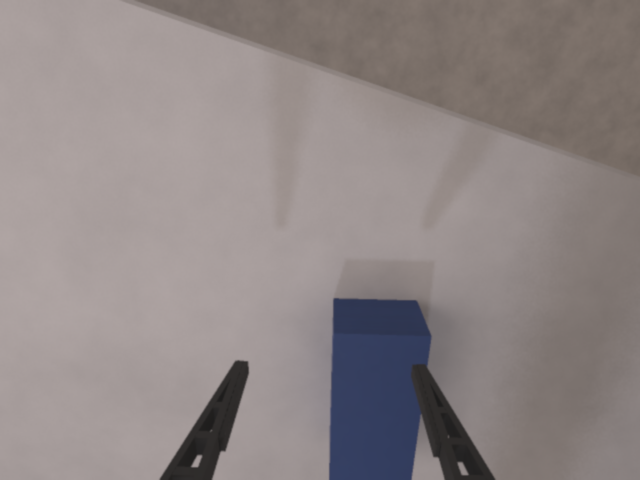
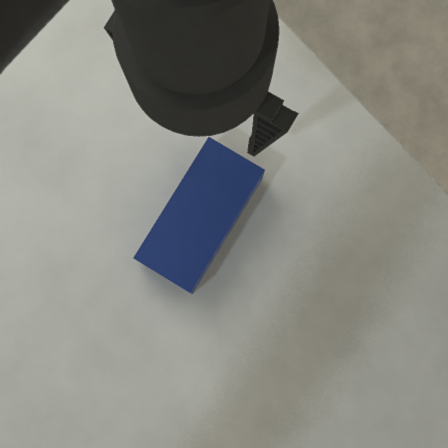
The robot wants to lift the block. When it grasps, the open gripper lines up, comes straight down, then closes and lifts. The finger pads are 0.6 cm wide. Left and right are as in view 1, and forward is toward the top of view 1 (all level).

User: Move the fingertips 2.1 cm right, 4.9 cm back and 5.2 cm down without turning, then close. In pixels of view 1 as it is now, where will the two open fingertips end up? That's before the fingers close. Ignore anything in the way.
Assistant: [309, 376] and [423, 379]

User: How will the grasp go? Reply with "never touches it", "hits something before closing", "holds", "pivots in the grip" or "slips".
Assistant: holds
